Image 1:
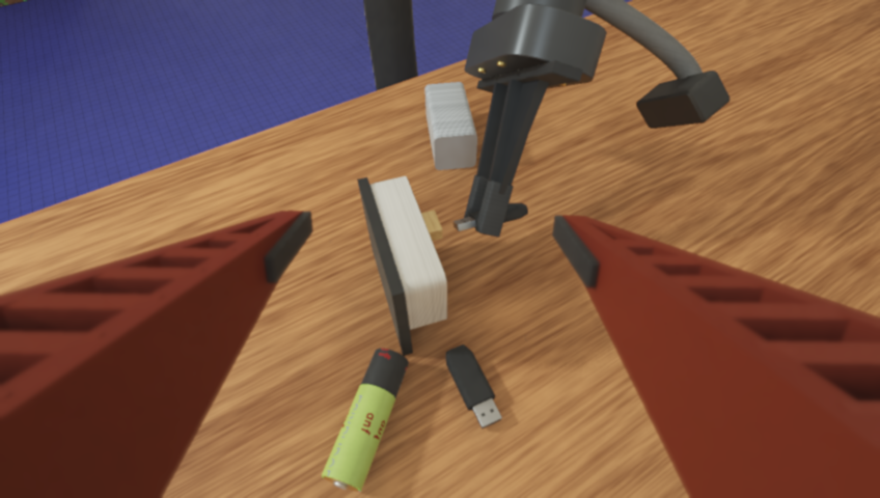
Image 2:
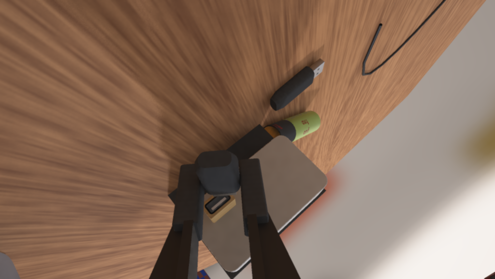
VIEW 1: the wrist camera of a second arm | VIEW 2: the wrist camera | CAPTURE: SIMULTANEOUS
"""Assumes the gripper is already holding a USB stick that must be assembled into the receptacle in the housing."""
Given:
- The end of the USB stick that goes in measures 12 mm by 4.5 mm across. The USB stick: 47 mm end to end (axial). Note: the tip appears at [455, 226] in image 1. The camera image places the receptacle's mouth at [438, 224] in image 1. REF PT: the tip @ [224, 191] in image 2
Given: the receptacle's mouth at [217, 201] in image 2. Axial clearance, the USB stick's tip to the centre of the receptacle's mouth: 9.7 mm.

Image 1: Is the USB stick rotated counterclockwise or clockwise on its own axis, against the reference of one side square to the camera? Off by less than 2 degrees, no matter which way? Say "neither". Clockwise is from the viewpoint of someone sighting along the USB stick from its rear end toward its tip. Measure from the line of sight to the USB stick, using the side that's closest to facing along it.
counterclockwise
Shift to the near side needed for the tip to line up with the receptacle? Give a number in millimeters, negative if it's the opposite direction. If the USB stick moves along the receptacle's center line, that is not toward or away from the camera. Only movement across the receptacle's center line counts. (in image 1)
-4
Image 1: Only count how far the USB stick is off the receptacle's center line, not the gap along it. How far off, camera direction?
4 mm too close to the camera.
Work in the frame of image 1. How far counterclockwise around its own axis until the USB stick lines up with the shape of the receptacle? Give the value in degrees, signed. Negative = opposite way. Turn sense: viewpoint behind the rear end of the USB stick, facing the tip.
36
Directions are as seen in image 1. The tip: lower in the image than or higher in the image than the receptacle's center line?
lower
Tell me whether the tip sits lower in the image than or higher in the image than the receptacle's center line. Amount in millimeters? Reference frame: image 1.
4 mm lower
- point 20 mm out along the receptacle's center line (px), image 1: [467, 216]
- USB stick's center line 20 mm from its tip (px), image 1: [484, 218]
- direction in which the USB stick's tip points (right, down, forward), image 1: [-0.95, 0.25, -0.17]
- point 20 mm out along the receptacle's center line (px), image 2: [213, 192]
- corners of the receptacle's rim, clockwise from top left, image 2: [205, 206], [223, 191], [229, 197], [211, 213]
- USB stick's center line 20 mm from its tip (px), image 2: [221, 180]
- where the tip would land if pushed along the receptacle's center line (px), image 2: [226, 196]
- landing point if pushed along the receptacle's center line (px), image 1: [441, 229]
